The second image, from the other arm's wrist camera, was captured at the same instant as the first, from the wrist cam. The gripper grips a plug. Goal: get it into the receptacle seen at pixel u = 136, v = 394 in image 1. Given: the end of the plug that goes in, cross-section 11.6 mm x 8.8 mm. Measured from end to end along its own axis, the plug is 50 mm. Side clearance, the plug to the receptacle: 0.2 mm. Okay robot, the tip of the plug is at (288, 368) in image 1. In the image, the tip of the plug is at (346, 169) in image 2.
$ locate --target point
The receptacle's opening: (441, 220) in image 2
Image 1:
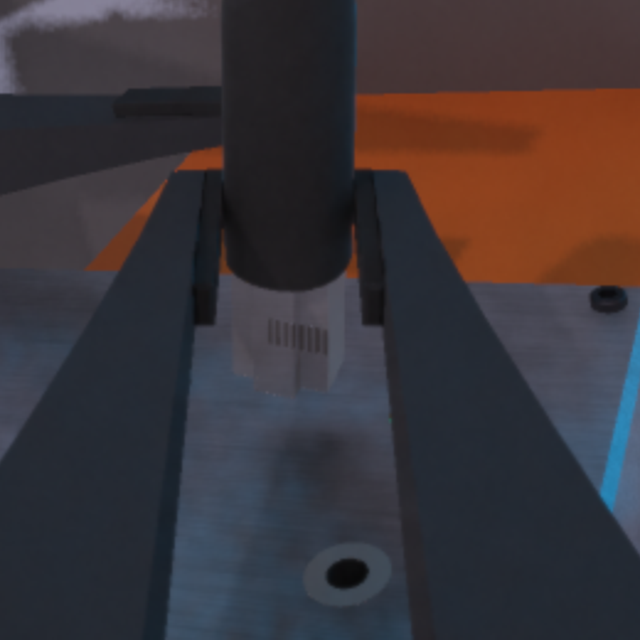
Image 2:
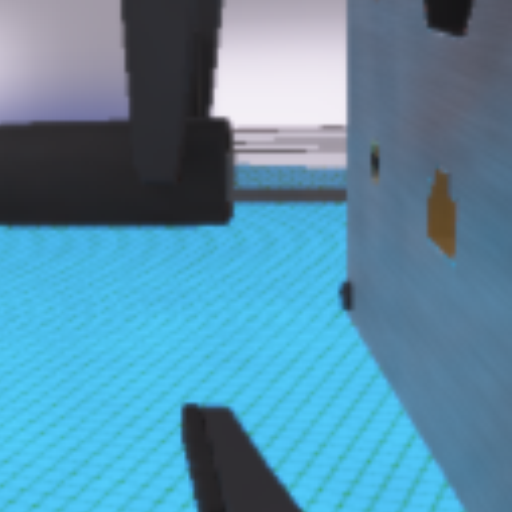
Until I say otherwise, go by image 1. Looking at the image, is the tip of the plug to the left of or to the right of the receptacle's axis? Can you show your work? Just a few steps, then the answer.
Tip at (288, 368), receptacle at (136, 394)
Gap along the axis ≈ 6.5 mm
Pushed straight in, it lands at (298, 415)
Its miss has a component of 153.3 px right
Scale that way ≈ 8.17 px/mm
Offset = 153.3 / 8.17 = 18.8 mm
Final answer: Right
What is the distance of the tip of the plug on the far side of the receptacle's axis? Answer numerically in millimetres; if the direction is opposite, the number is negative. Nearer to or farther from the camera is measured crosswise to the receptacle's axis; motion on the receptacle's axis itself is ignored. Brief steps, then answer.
Image 1: tip at (288, 368), receptacle at (136, 394)
Image 2: tip at (346, 169), receptacle at (441, 220)
Let g be the gap along the axis, d the offset away from image 1's camera, and s the offset to the right in image 1
s ≈ 18.8 mm
In image 1 it looks -1.9 mm out along the axis: 0.85 g + 0.52 d - 0.03 s = -1.9
In image 2 it looks -7.1 mm across the axis (down is positive): 0.96 d + 0.29 s = -7.1
Solving: g = 6.4 mm, d = -13.1 mm
Final answer: -13.1
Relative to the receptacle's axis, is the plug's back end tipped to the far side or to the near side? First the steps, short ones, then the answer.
If it were straight, the plug would be seen about 58° from end-on
It's seen about 54° from end-on
Its back end leans 58 - 54 = 4° to the near side, so its tip points to the far side
Final answer: Near side
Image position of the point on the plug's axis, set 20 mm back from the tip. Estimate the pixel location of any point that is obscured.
(288, 220)
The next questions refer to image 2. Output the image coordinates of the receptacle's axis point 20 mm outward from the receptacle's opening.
(261, 228)
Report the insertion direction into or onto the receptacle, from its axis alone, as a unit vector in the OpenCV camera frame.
[1.00, -0.04, -0.07]
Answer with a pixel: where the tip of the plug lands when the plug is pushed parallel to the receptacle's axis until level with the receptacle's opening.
(397, 167)
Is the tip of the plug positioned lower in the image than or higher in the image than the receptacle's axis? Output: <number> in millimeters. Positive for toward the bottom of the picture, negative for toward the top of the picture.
-6.6
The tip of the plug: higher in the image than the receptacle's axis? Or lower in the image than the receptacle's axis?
Higher
